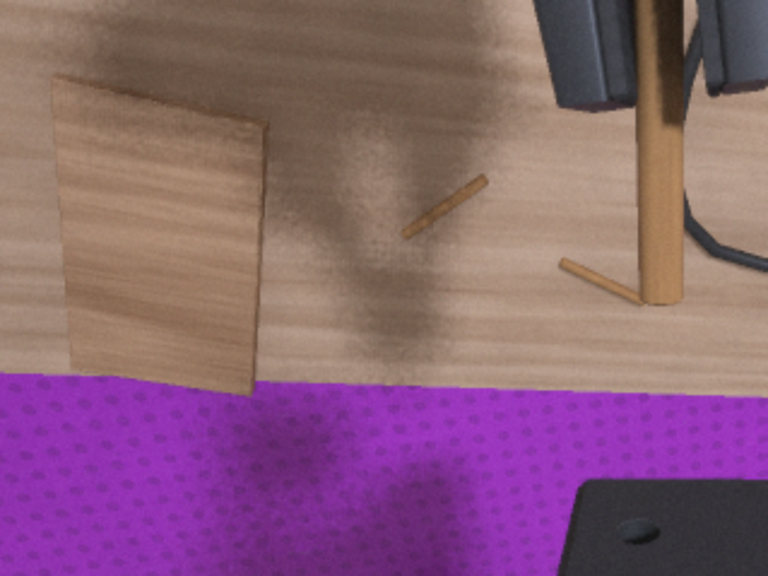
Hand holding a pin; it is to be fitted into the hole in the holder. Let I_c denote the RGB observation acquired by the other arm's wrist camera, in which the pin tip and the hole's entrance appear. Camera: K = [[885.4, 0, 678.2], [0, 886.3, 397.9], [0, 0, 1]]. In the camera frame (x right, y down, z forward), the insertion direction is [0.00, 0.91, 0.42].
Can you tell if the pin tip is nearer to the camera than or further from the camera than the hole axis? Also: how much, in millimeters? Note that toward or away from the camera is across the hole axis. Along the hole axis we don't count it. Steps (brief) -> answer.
Tip at (661, 300), hole at (638, 531)
Gap along the axis ≈ 24.6 mm
Pushed straight in, it lands at (663, 520)
Its miss has a component of 10.5 px further from the camera
Scale that way ≈ 5.21 px/mm
Offset = 10.5 / 5.21 = 2.0 mm
Final answer: further, 2.0 mm
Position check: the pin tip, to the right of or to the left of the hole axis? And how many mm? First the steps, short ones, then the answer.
Tip at (661, 300), hole at (638, 531)
Gap along the axis ≈ 24.6 mm
Pushed straight in, it lands at (663, 520)
Its miss has a component of 25.9 px to the right
Scale that way ≈ 9.46 px/mm
Offset = 25.9 / 9.46 = 2.7 mm
Final answer: right, 2.7 mm
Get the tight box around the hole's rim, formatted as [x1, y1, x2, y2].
[616, 519, 659, 543]
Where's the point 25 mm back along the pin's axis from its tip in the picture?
(658, 13)
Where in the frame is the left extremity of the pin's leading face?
(639, 300)
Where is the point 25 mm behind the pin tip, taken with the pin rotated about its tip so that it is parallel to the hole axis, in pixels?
(657, 13)
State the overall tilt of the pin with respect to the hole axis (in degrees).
2°
